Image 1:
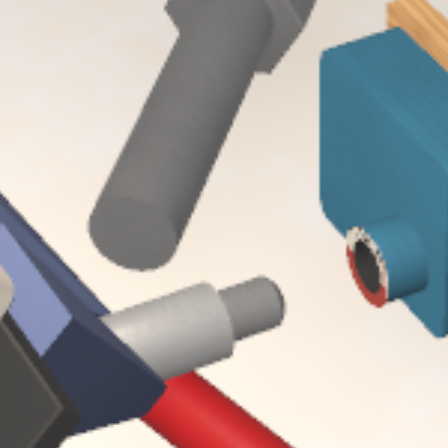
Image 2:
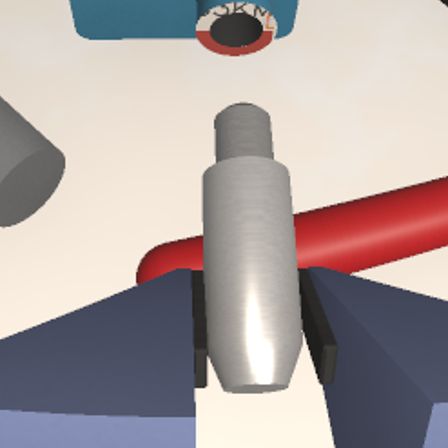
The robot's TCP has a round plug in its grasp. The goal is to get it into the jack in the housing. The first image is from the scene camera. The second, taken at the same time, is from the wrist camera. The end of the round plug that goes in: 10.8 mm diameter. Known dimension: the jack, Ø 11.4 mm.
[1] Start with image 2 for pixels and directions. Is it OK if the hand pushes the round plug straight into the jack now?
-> Yes. It's lined up and straight, so push it straight in.
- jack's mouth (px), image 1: x=367, y=266
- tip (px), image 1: x=276, y=298
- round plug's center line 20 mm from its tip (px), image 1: x=188, y=329
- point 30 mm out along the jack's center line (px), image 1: x=237, y=311
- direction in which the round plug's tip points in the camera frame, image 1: [0.90, -0.27, 0.34]
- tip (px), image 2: x=241, y=113
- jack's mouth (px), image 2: x=236, y=30
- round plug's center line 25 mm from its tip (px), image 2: x=248, y=233
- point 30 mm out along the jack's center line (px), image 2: x=244, y=153
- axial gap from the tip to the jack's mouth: 21 mm
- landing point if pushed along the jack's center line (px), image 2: x=236, y=30
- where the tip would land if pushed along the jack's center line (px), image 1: x=367, y=267
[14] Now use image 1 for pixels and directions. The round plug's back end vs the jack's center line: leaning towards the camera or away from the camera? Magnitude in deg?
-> 0°
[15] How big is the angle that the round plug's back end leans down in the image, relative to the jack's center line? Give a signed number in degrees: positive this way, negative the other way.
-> 0
